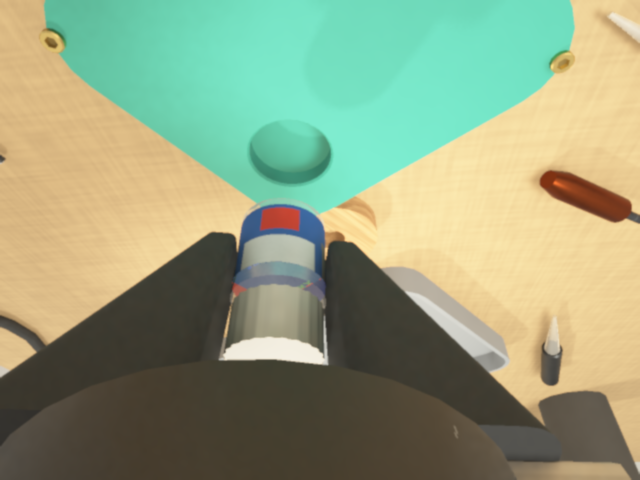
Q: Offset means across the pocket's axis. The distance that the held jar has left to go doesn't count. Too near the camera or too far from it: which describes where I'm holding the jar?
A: Too far from it.
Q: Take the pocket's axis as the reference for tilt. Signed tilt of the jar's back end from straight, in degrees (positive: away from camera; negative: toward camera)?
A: -2.2°
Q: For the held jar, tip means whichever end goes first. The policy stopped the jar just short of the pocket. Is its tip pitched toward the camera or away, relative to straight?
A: Its tip is pitched away from the camera.
